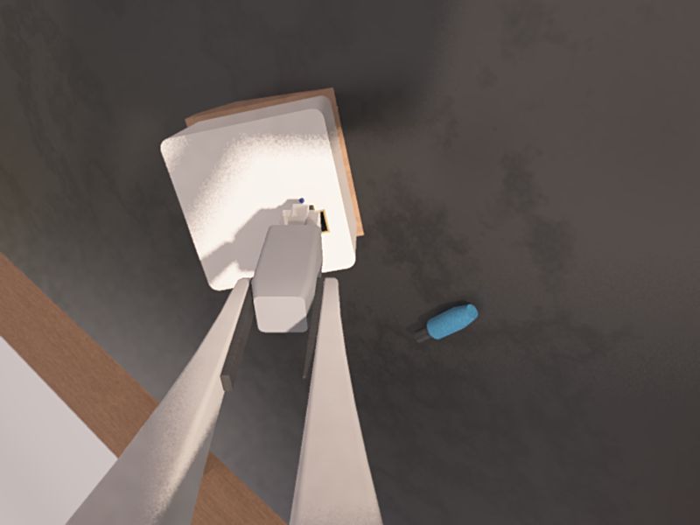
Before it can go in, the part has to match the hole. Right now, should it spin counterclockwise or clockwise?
counterclockwise

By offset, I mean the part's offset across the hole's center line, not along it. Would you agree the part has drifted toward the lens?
Yes

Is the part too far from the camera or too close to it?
Too close to the camera, by 4 mm.

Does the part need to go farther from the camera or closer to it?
Farther from the camera, by 4 mm.

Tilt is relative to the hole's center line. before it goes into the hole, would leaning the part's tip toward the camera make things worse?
yes

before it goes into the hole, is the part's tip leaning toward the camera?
yes

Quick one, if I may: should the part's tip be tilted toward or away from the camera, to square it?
Away

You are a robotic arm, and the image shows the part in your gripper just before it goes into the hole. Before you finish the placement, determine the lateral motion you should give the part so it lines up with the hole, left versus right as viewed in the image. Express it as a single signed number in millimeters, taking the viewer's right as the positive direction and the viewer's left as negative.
+2 mm

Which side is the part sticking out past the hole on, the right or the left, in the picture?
left

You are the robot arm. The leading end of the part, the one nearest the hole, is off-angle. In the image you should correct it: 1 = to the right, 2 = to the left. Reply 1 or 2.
1
